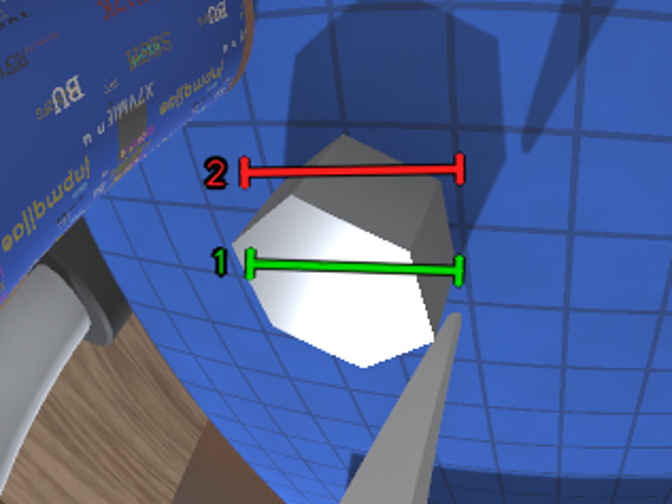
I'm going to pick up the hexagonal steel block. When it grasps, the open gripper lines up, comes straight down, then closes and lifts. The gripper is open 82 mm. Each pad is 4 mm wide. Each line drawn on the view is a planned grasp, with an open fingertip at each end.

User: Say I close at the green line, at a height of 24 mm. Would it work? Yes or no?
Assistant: Yes
